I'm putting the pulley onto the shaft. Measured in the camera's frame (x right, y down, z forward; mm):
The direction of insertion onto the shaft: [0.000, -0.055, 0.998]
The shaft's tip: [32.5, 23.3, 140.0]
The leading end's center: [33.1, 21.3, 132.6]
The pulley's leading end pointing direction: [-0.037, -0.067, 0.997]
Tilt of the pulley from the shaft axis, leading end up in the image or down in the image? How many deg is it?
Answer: up, 1 degree
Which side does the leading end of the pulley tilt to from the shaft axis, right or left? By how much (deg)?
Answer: left, 2 degrees
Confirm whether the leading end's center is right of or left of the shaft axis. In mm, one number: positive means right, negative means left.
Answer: 1
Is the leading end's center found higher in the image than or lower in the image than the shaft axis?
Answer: higher
